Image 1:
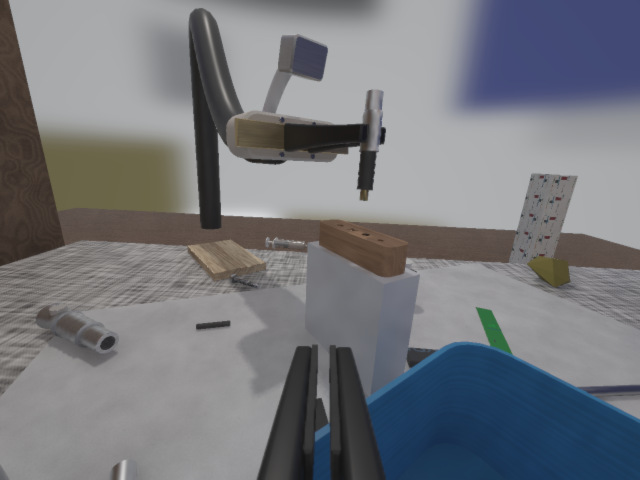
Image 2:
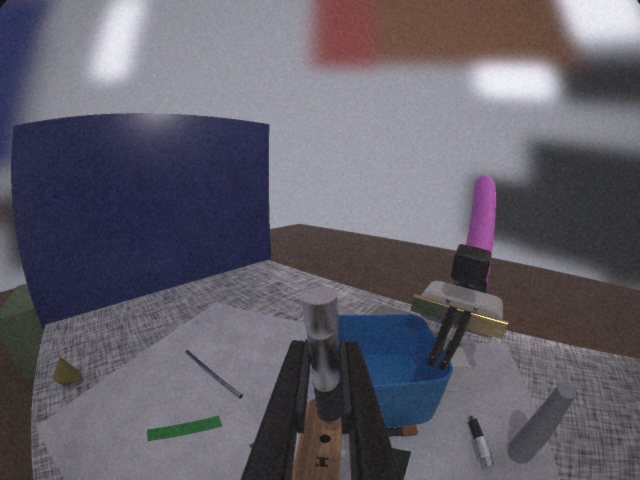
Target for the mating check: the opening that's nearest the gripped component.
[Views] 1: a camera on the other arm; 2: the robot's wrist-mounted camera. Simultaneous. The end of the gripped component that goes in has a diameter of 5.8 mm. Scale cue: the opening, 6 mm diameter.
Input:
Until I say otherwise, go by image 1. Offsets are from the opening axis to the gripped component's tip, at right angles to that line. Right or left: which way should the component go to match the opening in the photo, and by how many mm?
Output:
Right, 3.8 mm
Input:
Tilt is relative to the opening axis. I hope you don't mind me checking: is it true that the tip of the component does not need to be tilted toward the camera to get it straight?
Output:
Yes
